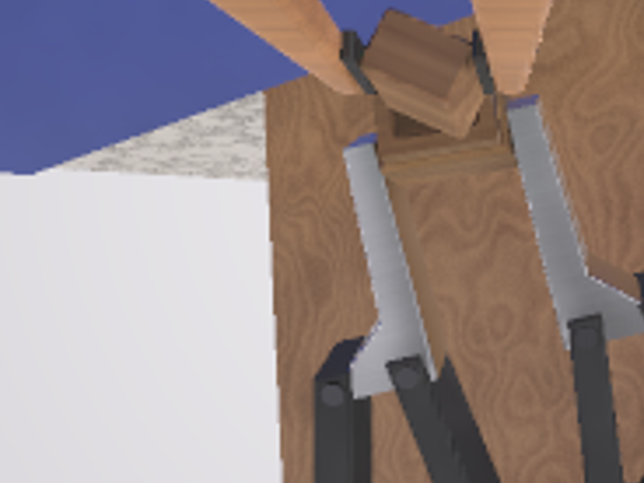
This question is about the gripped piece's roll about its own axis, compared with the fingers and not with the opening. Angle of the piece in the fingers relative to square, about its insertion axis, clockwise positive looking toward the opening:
+24.4°
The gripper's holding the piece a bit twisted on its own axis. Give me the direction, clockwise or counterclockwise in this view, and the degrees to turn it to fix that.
Counterclockwise, 24.4°
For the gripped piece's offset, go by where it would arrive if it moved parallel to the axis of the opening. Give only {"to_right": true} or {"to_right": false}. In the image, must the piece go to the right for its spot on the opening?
{"to_right": false}
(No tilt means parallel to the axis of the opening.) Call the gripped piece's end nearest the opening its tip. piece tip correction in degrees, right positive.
3.2
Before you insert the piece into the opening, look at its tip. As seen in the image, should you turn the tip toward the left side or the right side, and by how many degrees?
The right side, 3.2 degrees
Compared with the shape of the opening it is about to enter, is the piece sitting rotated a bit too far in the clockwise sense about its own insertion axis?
Yes
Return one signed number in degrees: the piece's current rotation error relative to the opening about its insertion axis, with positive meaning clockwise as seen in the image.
33.2
